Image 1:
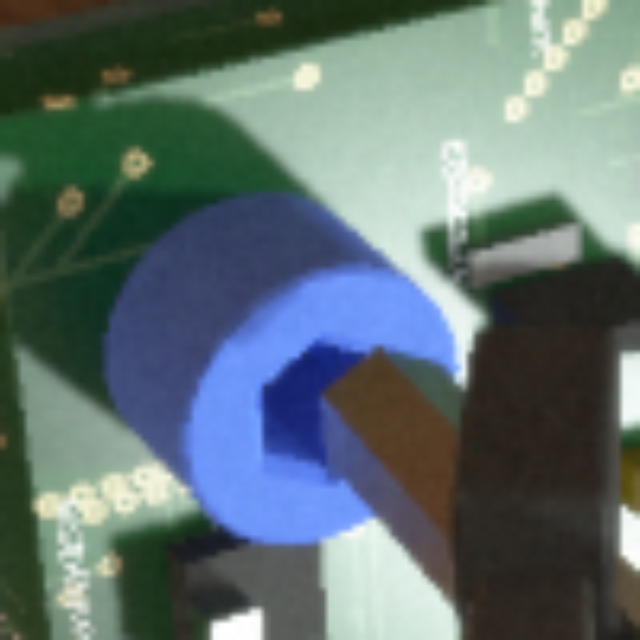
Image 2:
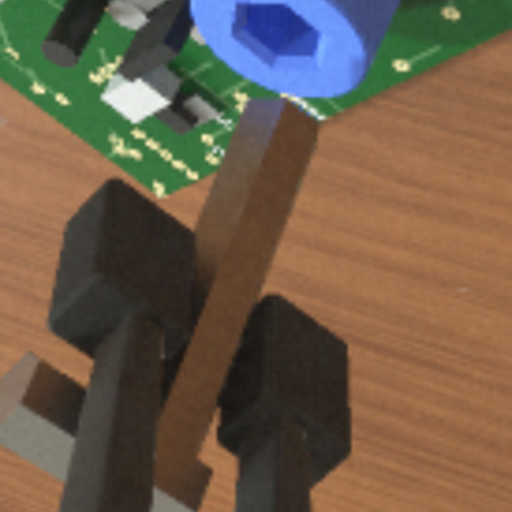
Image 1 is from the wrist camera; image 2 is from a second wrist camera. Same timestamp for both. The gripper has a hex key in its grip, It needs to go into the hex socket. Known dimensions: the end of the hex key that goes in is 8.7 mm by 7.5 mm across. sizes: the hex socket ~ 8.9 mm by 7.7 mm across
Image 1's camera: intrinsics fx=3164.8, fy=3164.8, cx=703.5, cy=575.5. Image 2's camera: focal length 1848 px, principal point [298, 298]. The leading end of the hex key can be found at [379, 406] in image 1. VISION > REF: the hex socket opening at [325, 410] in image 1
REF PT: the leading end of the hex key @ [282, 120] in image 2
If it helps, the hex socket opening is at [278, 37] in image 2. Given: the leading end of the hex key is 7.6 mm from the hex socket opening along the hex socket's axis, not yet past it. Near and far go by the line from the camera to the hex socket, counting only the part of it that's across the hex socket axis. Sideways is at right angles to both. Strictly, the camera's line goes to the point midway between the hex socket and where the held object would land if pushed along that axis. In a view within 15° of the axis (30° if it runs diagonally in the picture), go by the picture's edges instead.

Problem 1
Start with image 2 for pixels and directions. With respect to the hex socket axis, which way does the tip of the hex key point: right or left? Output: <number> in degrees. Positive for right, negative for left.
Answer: -3

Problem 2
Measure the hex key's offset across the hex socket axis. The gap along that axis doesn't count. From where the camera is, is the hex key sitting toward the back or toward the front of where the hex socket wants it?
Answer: back

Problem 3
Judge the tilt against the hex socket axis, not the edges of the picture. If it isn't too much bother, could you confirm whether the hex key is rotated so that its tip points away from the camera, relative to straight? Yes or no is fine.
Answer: Yes

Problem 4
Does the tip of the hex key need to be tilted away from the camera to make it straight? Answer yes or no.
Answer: no
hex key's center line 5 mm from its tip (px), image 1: [413, 444]
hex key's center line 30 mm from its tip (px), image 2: [182, 374]
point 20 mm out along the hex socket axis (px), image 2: [201, 196]
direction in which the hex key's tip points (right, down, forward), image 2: [0.29, -0.80, 0.52]
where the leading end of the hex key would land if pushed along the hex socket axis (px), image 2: [310, 62]
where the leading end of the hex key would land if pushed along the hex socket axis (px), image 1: [321, 351]

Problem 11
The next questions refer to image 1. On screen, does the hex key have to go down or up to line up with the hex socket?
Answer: Down

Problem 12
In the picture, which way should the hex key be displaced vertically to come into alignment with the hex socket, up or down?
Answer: Down
